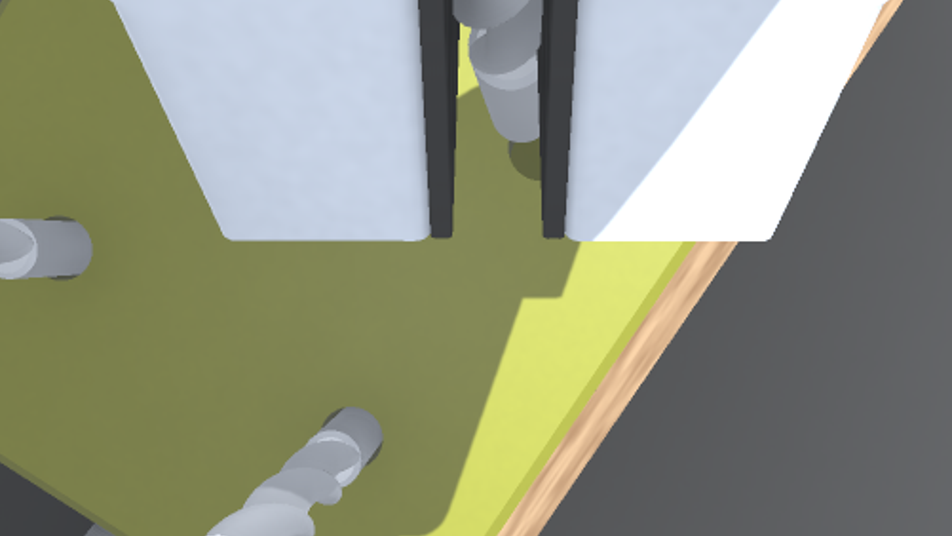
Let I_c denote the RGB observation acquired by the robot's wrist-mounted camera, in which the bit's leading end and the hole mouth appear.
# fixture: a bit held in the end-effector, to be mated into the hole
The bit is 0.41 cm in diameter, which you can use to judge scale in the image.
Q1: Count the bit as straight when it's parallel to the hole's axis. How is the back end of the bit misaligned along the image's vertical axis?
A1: Tilted up

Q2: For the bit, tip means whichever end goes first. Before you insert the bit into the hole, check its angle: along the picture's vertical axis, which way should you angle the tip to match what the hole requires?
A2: Up

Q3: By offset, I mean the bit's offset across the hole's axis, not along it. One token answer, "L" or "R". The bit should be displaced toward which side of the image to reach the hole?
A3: R

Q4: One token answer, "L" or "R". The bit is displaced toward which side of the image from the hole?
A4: L

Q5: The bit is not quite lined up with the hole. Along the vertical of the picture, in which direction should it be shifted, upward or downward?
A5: Downward

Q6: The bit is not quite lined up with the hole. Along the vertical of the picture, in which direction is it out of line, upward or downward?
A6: Upward

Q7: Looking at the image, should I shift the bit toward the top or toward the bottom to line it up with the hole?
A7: Shift it toward the bottom of the image.
